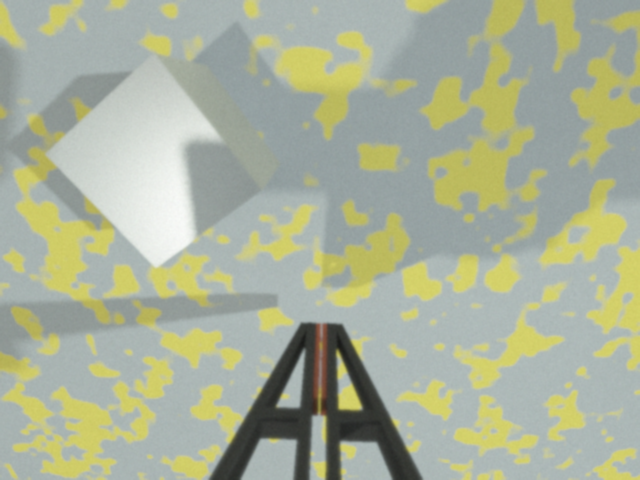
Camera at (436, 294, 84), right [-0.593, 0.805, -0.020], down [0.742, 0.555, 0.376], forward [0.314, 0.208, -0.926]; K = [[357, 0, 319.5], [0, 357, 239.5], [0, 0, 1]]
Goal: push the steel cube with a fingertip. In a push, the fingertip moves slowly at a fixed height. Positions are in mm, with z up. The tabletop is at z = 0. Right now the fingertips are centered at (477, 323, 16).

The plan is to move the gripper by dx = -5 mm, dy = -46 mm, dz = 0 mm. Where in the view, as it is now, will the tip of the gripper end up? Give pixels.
(151, 200)

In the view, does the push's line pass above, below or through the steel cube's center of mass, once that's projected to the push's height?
Below it

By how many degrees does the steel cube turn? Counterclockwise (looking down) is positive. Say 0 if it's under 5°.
-40

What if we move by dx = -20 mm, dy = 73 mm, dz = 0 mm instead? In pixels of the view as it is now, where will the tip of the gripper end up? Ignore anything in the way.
(597, 423)

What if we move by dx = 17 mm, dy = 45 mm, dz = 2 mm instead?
(420, 460)

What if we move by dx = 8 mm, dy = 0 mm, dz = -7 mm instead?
(304, 333)
